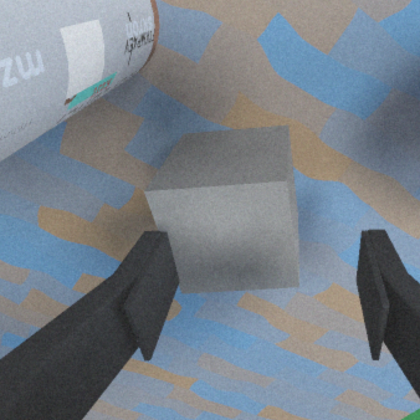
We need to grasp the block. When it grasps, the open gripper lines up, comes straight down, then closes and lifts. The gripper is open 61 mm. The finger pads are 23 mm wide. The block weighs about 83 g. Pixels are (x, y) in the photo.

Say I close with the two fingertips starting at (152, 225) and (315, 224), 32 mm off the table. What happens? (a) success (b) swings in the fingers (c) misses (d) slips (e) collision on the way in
a
